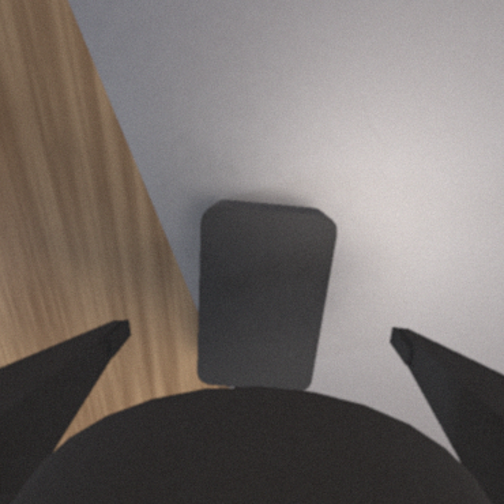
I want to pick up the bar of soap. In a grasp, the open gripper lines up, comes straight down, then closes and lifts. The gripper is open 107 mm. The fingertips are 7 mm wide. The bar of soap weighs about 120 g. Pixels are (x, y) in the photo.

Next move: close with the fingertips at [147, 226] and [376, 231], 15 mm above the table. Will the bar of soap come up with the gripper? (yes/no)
yes
